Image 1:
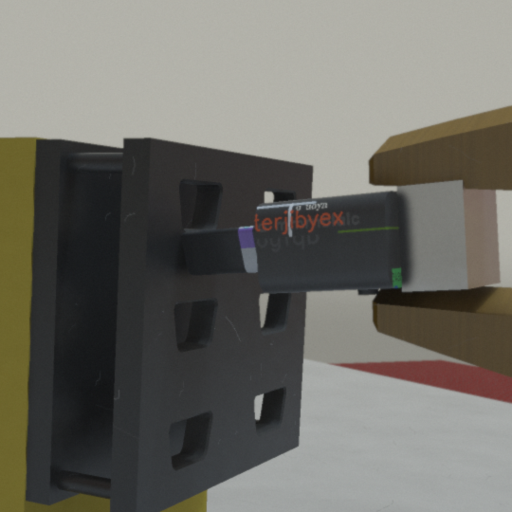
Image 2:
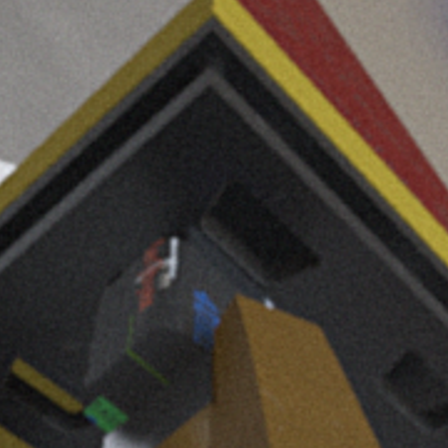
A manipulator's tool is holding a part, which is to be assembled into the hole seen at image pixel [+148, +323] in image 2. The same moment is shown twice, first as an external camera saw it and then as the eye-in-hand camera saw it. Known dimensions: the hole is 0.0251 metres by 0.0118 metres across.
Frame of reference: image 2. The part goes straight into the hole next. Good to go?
No. Tilt the part's rear end 7° further from the camera, pivoting on its tip. Move the part 12.5 mm to the left and 13.6 mm further from the camera. Then slide it straight in.
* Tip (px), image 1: (204, 253)
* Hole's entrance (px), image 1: (196, 324)
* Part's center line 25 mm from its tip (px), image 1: (296, 246)
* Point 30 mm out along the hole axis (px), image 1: (309, 334)
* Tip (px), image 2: (213, 278)
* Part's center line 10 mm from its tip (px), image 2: (213, 302)
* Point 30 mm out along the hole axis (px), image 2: (137, 422)
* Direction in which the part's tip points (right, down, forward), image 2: [-0.04, -0.56, 0.83]
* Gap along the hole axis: 1.5 mm
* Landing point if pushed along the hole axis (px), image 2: (213, 274)
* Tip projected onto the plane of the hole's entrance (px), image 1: (199, 252)
